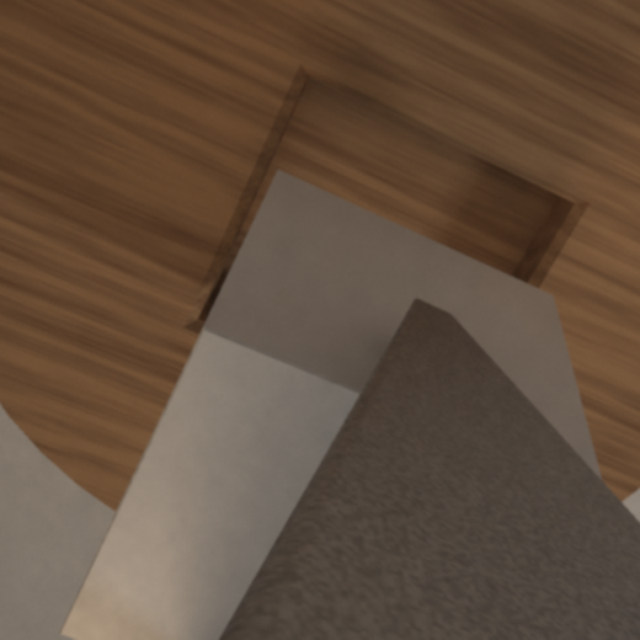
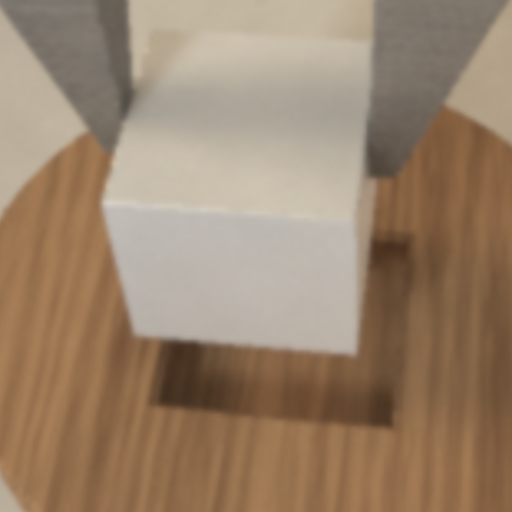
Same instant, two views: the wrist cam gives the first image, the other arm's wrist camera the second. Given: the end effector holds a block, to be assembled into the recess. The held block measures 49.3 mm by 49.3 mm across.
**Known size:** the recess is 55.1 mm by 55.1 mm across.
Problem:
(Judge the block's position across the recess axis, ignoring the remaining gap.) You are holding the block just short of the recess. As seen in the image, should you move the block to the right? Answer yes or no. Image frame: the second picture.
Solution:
Yes

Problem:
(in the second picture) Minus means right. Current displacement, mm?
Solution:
6 mm

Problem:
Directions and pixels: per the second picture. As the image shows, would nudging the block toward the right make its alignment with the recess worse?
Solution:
No

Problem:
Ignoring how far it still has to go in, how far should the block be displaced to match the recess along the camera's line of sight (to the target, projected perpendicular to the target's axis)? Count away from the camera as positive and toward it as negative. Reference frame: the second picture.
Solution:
-1 mm

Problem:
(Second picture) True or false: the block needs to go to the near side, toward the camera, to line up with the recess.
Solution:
True

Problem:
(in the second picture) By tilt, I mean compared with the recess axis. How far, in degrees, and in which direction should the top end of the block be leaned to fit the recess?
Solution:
2° to the right
